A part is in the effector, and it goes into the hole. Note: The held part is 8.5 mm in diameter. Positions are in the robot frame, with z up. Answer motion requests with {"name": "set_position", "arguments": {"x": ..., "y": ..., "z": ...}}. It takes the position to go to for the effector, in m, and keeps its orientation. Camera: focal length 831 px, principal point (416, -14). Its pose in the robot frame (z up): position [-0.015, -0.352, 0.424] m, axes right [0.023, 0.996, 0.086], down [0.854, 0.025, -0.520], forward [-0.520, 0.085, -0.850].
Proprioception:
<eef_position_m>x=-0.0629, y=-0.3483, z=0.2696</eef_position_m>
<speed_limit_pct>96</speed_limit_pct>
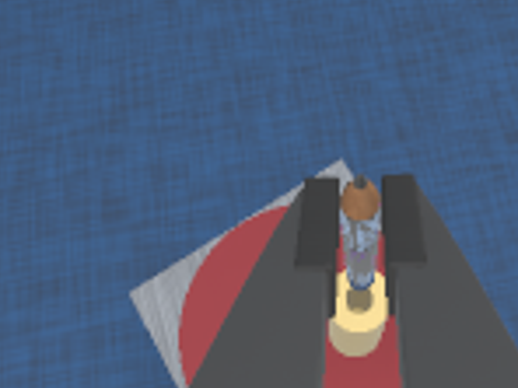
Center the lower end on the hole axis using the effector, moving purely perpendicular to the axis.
{"name": "set_position", "arguments": {"x": -0.0621, "y": -0.3480, "z": 0.2696}}

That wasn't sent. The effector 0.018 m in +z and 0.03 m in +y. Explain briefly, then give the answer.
Now at x=-0.0629, y=-0.3483, z=0.2696
Move by x=0.0000, y=0.0300, z=0.0180
x: -0.0629 + 0.0000 = -0.0629
y: -0.3483 + 0.0300 = -0.3183
z: 0.2696 + 0.0180 = 0.2876
=> {"name": "set_position", "arguments": {"x": -0.0629, "y": -0.3183, "z": 0.2876}}
